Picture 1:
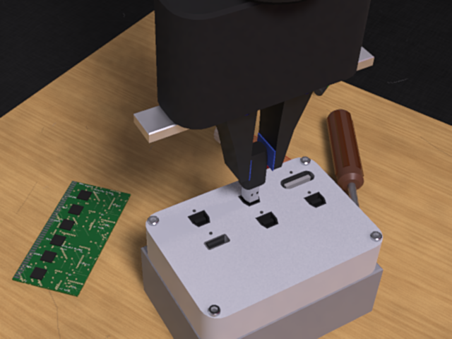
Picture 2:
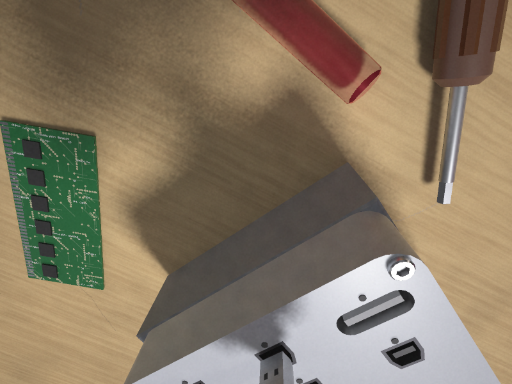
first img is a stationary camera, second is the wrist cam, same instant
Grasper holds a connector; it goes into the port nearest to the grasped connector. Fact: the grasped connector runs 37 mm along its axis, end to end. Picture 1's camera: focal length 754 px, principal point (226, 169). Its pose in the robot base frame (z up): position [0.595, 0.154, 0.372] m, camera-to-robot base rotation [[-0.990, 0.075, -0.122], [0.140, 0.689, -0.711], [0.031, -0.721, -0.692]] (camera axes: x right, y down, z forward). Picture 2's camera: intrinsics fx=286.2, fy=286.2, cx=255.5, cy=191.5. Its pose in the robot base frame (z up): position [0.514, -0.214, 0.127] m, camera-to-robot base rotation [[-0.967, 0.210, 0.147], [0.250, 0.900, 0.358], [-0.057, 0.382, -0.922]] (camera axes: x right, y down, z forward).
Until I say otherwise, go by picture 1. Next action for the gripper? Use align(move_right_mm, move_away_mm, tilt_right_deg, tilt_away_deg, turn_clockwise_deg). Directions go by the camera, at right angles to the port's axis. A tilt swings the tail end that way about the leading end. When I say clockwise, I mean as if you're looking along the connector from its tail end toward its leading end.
align(-0.2, 0.0, 0, 0, 0)
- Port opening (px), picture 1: (250, 198)
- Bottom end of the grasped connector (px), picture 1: (250, 196)
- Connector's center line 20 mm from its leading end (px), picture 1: (252, 171)
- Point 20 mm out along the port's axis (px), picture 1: (252, 173)
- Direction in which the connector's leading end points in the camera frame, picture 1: [-0.03, 0.72, 0.69]
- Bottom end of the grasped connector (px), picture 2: (278, 362)
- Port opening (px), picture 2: (277, 357)
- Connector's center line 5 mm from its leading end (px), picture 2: (278, 379)
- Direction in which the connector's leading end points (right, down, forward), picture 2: [0.06, -0.38, 0.92]
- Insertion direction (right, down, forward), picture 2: [0.06, -0.38, 0.92]
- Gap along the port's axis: 1.6 mm
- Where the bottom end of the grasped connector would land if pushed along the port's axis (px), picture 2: (278, 357)
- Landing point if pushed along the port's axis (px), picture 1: (250, 198)
